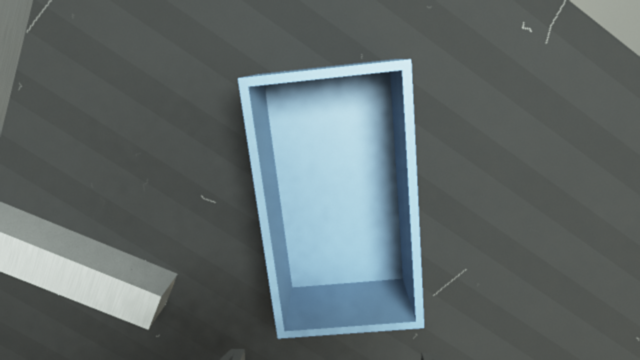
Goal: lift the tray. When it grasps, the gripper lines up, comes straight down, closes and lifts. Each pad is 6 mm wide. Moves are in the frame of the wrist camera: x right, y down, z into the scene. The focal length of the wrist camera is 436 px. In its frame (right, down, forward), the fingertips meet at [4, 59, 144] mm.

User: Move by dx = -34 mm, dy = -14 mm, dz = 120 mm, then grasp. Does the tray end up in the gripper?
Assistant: Yes.
